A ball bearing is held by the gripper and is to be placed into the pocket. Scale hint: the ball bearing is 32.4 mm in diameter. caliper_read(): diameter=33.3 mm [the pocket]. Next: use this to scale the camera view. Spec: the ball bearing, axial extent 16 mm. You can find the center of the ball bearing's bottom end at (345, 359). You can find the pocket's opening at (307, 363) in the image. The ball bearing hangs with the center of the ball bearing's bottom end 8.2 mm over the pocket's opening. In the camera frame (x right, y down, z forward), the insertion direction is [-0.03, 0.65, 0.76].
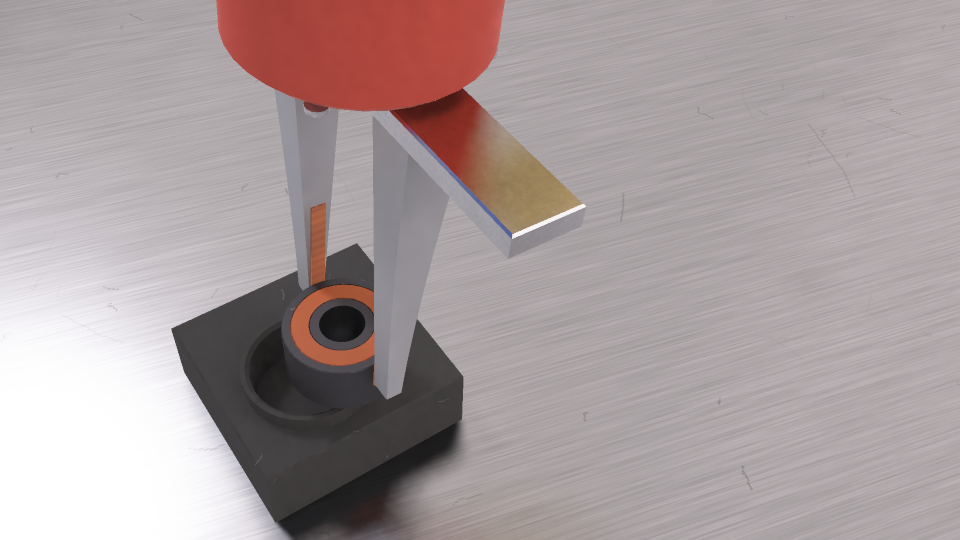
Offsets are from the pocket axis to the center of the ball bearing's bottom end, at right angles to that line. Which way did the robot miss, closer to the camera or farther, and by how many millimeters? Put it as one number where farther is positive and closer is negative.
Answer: -6.3 mm
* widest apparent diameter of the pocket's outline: 118 px
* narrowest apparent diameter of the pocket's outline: 94 px
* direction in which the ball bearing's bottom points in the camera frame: [-0.04, 0.65, 0.76]
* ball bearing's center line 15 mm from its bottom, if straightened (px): (341, 326)
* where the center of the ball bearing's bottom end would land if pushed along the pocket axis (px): (347, 376)
